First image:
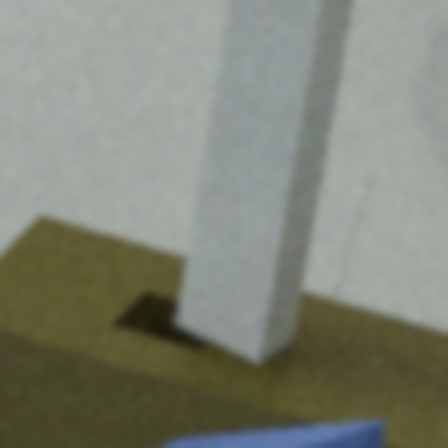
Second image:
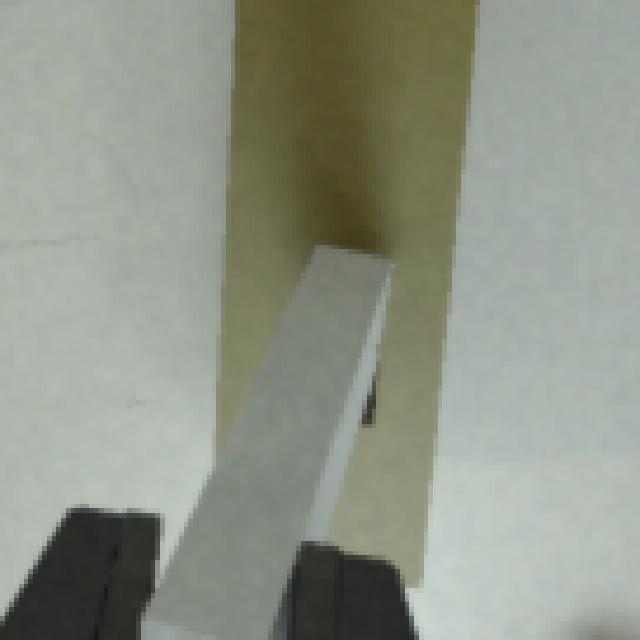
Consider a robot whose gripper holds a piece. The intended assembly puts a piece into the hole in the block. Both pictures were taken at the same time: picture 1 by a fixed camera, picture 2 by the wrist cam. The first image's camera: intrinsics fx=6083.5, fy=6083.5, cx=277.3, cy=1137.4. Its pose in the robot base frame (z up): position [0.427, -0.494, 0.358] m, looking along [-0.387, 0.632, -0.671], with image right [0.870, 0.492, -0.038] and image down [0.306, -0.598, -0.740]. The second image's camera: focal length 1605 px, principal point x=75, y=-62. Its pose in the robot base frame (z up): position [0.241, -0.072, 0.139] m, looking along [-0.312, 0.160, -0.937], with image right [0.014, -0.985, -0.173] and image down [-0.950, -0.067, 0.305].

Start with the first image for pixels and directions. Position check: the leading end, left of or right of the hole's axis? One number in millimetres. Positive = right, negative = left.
+6.0
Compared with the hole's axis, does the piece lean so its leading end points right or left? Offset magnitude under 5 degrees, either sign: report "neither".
left
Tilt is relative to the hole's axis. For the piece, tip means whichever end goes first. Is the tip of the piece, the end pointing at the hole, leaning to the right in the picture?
No
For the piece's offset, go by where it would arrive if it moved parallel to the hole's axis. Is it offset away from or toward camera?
Toward
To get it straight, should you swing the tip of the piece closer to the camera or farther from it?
farther
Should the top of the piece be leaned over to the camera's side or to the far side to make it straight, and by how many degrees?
To the camera's side, 2 degrees.
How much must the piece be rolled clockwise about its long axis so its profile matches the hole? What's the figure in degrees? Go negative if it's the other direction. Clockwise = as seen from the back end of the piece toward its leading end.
-3
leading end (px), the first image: x=235, y=330
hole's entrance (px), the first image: x=172, y=321
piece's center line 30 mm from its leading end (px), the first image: x=281, y=61
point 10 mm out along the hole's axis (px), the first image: x=167, y=235
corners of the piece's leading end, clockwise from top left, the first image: x=176, y=323, x=211, y=299, x=293, y=338, x=258, y=363
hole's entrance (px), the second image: x=338, y=371
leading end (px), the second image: x=346, y=305
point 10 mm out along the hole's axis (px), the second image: x=336, y=441
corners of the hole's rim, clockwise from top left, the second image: x=302, y=316, x=382, y=324, x=373, y=426, x=295, y=417
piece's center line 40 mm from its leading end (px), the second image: x=254, y=552
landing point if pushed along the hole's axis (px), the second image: x=347, y=298
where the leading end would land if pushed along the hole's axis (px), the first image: x=235, y=341
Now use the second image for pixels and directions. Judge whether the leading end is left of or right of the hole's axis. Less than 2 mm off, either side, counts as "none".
none
